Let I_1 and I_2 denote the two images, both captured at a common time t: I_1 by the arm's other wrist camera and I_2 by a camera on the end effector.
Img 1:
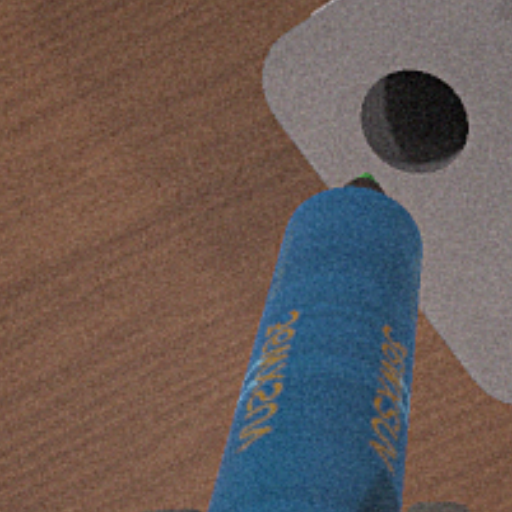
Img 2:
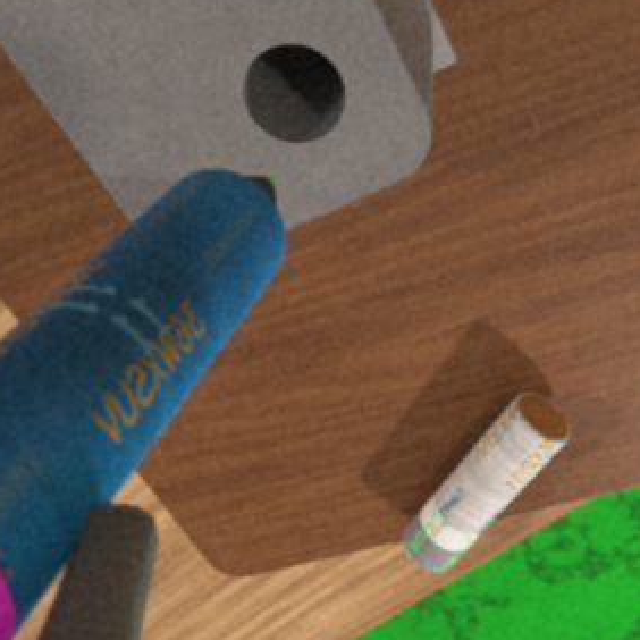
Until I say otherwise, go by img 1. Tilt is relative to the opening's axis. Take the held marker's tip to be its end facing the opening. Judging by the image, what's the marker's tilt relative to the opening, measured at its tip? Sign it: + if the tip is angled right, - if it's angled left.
-10°
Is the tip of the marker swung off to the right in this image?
No.
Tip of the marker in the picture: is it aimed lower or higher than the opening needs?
higher
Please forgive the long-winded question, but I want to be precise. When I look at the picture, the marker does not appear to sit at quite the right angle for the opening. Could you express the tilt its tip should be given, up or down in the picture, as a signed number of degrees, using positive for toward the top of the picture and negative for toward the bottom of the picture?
-8°
